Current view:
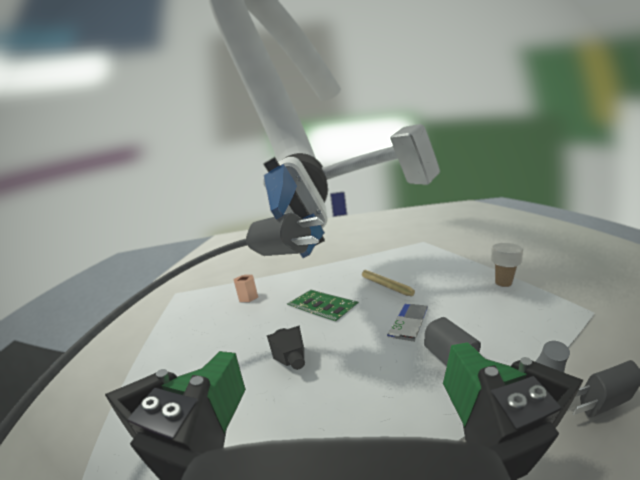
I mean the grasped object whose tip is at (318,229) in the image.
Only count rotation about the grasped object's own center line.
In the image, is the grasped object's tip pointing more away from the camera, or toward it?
toward
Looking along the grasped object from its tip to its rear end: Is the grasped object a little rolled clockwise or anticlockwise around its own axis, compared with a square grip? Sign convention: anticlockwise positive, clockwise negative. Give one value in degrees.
+23
